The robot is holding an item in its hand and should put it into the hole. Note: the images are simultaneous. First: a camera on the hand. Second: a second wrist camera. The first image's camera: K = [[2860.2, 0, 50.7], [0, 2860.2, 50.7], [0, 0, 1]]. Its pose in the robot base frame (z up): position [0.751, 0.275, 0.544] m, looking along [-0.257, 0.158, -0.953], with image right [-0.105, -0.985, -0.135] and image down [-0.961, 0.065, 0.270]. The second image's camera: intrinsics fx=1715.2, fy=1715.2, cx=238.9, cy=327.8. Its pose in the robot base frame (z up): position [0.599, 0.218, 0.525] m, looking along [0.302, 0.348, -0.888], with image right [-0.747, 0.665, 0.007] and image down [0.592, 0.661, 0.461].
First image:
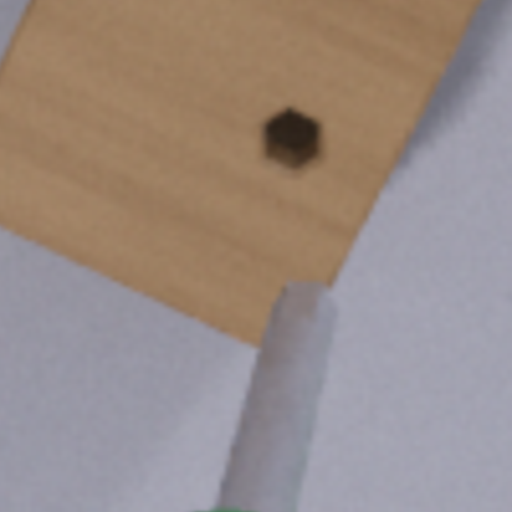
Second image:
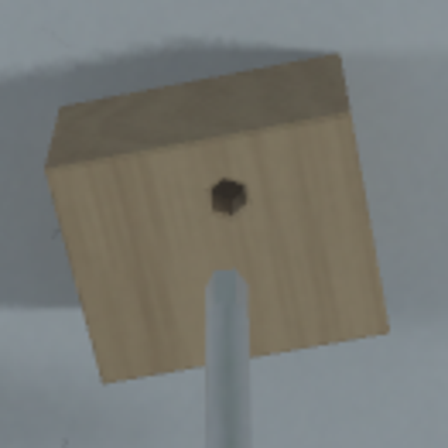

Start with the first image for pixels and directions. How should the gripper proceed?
Swing the item's rear end 2° right, pivoting on its leading end. Turn it 24° clockwise, as seen from its rear end. Shift the item 3.7 mm left and 1.8 mm to the near side. Then slide it straight in.
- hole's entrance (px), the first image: (290, 141)
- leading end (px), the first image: (305, 307)
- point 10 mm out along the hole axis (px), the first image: (284, 173)
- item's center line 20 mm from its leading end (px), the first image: (283, 394)
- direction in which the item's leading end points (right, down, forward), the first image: [0.17, -0.25, 0.95]
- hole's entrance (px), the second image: (227, 198)
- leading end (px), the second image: (226, 284)
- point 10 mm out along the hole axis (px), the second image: (227, 224)
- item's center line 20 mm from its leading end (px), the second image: (227, 360)
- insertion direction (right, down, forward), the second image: [-0.01, -0.46, 0.89]
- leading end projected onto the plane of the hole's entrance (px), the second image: (226, 174)
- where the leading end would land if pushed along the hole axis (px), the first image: (325, 164)
